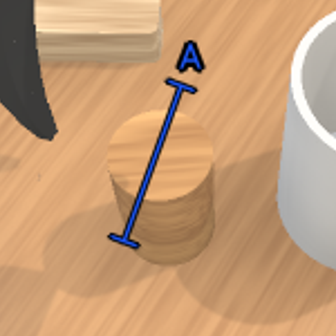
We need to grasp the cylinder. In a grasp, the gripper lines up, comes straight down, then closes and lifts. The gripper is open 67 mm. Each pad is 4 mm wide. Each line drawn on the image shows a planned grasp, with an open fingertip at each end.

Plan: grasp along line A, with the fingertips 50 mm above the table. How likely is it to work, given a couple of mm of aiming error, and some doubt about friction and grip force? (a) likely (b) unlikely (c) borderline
a
